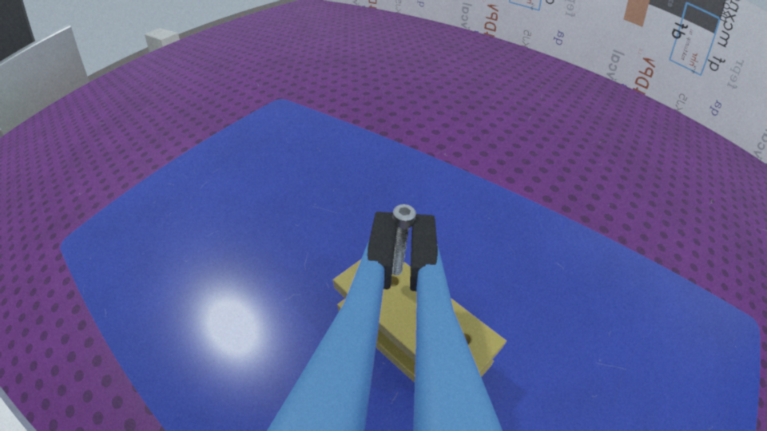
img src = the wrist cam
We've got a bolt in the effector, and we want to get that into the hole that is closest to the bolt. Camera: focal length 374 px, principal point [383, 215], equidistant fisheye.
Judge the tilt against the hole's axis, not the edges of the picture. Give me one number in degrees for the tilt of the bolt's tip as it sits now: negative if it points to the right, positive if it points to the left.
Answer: +3.2°
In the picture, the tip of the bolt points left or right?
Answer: left
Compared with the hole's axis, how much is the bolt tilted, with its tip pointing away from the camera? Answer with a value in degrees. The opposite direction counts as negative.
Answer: 0.2
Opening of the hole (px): [393, 280]
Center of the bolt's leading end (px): [396, 270]
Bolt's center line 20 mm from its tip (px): [400, 244]
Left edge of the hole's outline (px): [386, 280]
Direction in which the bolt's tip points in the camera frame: [-0.06, 0.70, 0.71]
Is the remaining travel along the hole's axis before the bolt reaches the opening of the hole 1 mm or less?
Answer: No
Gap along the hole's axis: 10 mm
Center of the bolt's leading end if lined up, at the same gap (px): [393, 269]
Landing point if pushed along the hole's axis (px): [395, 282]
